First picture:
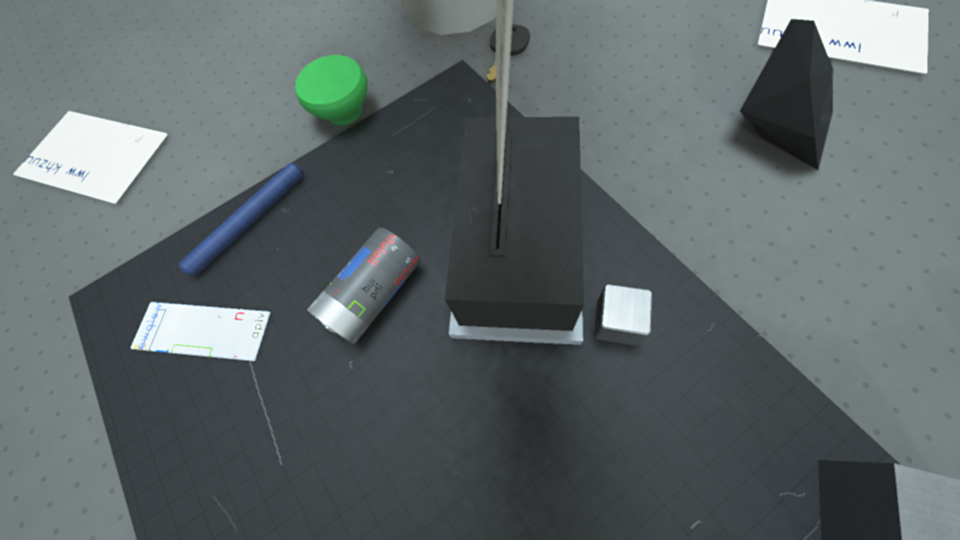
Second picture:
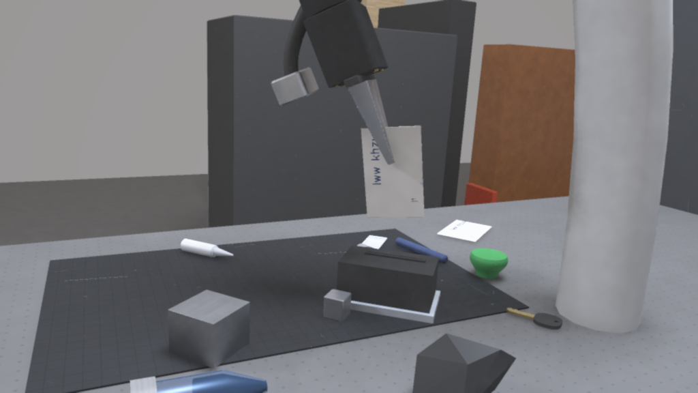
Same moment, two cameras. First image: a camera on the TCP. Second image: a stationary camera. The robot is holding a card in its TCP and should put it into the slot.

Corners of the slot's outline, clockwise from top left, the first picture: (502, 138), (506, 138), (499, 246), (495, 246)
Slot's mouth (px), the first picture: (501, 189)
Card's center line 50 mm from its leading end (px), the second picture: (392, 165)
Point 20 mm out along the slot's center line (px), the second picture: (396, 235)
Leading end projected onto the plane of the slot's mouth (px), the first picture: (503, 194)
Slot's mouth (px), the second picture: (395, 255)
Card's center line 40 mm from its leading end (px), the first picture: (501, 18)
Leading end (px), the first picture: (498, 127)

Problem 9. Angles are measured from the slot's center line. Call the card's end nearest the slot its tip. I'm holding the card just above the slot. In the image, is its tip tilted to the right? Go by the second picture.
Yes

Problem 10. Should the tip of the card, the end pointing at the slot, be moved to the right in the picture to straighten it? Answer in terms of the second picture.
No

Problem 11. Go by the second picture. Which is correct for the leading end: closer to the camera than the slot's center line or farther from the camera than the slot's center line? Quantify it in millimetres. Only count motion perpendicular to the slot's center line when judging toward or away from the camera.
Closer, 0.6 mm

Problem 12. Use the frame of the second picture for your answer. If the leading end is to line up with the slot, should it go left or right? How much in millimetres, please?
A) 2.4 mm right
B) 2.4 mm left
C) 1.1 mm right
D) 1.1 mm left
A

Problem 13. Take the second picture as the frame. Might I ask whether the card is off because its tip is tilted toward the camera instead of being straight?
No
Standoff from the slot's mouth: 38.3 mm
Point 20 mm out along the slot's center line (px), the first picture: (498, 158)

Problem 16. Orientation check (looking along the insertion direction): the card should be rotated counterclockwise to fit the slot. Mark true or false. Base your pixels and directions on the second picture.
False

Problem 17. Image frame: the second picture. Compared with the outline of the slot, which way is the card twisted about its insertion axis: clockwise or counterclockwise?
It's twisted counterclockwise.
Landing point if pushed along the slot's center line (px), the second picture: (392, 255)
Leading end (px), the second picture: (395, 217)

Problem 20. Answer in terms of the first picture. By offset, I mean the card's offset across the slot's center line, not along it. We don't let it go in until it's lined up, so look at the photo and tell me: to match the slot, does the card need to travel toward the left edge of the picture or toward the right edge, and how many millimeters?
Toward the left edge, 0.7 mm

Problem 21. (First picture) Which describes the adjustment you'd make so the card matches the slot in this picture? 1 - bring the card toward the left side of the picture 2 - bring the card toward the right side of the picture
1
